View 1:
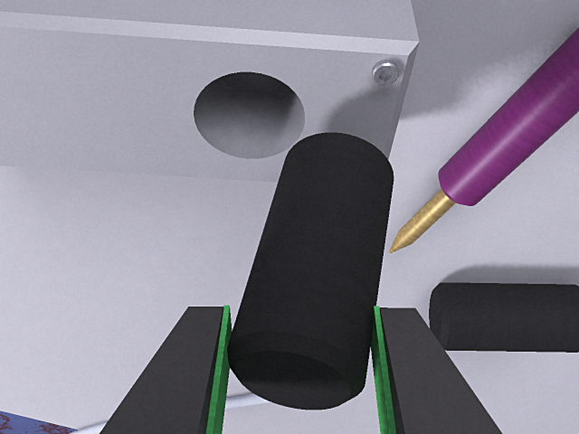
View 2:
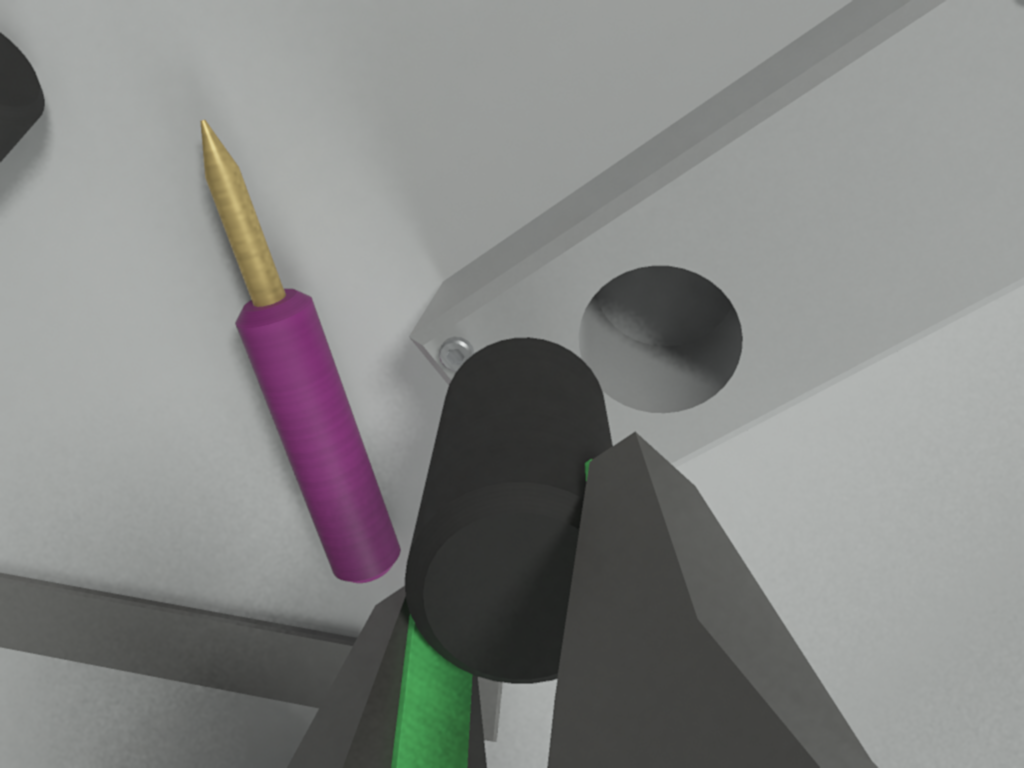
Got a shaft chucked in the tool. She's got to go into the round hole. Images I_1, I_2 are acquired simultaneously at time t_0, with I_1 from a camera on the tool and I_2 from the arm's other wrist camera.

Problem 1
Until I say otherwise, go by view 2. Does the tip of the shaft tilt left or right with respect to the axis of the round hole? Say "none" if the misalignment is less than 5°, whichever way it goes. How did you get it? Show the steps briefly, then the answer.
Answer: Tip at [524, 409]
30 mm back along its center line: [522, 510]
If it were straight, that would be at [482, 537]
The difference has a component of 33.7 px right
At about 9.06 px/mm, that's 33.7 / 9.06 = 3.7 mm
Its rear end leans asin(3.7 / 30) = 7° that way, so its tip points left
=> Left
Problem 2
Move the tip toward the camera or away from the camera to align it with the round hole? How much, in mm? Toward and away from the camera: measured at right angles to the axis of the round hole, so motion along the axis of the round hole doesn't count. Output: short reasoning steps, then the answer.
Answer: View 2: tip at [524, 409], round hole at [659, 341]
View 1: tip at [339, 168], round hole at [249, 118]
Let g be the gap along the axis, d the offset away from view 2's camera, and s the offset to the right in view 2
s ≈ -16.1 mm
In view 2 it looks 10.8 mm out along the axis: 0.42 g + 0.9 d + 0.12 s = 10.8
In view 1 it looks 8.2 mm out along the axis: 0.64 g - 0.55 d - 0.53 s = 8.2
Solving: g = 8.3 mm, d = 10.3 mm
=> 10.3 mm toward
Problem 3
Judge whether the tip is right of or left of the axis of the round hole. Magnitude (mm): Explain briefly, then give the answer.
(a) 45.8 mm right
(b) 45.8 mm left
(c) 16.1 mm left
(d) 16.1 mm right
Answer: Tip at [524, 409], round hole at [659, 341]
Gap along the axis ≈ 8.3 mm
Pushed straight in, it lands at [533, 381]
Its miss has a component of 114.4 px left
Scale that way ≈ 7.1 px/mm
Offset = 114.4 / 7.1 = 16.1 mm
=> c
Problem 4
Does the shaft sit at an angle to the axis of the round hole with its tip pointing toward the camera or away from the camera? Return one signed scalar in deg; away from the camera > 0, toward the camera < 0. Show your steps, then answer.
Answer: If it were straight, the shaft would be seen about 30° from end-on
It's seen about 22° from end-on
Its rear end leans 30 - 22 = 8° toward the camera, so its tip points away from the camera
=> +8
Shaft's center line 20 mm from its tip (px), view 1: [322, 244]
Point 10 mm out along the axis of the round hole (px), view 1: [246, 152]
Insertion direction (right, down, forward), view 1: [0.01, -0.76, 0.65]
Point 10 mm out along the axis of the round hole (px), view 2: [656, 374]
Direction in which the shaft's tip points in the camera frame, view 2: [0.02, -0.35, 0.94]
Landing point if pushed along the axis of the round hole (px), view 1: [338, 140]
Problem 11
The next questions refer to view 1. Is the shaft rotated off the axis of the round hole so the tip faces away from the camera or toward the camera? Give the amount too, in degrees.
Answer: 0°
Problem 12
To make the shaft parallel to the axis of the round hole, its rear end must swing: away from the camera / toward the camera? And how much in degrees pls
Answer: 0°
